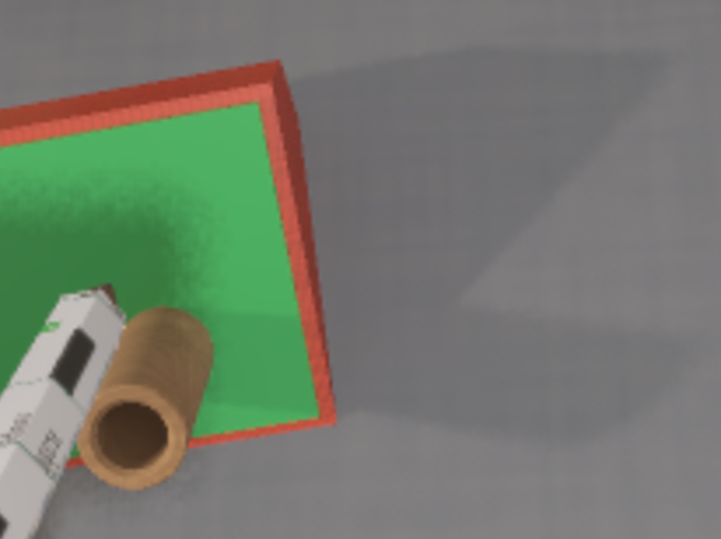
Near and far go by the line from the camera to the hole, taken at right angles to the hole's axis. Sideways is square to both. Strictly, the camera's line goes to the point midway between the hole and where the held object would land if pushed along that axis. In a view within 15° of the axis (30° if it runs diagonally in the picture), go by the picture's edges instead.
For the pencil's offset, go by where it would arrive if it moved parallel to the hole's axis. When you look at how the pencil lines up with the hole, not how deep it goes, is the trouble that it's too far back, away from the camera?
No
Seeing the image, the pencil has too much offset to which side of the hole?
The left
